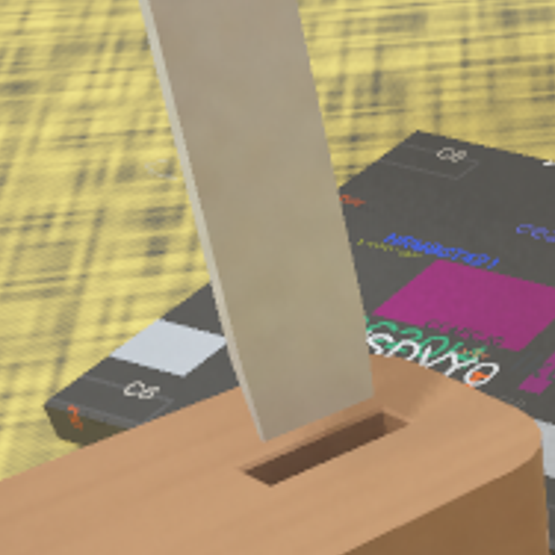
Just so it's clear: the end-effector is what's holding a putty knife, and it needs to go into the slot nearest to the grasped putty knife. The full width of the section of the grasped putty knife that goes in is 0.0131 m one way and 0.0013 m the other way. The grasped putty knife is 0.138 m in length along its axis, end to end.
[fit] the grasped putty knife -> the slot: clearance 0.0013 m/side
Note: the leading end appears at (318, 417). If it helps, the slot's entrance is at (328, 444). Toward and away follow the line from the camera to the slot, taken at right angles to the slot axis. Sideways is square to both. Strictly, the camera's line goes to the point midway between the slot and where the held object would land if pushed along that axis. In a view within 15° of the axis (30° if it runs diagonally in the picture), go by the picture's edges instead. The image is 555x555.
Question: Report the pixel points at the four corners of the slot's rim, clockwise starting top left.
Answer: (241, 468), (382, 407), (411, 421), (271, 483)
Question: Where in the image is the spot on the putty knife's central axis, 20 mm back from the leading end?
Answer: (269, 208)
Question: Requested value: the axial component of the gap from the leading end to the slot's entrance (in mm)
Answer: 4.4 mm
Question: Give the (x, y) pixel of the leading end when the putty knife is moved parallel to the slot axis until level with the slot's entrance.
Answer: (324, 459)
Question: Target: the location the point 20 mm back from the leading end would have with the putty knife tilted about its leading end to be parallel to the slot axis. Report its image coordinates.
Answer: (289, 215)
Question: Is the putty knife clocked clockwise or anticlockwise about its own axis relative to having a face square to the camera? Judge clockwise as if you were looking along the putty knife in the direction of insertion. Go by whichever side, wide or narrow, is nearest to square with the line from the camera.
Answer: anticlockwise
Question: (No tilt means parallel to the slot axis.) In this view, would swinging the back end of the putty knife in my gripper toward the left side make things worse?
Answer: Yes
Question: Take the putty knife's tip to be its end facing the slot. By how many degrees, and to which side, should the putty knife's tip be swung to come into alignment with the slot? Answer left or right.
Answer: 4 degrees, left
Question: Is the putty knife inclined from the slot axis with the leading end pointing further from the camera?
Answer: no
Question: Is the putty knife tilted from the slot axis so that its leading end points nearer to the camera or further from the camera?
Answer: nearer
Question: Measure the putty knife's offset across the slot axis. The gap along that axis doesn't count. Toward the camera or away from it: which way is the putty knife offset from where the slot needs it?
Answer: Toward
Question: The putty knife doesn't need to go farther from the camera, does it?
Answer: Yes, it does.
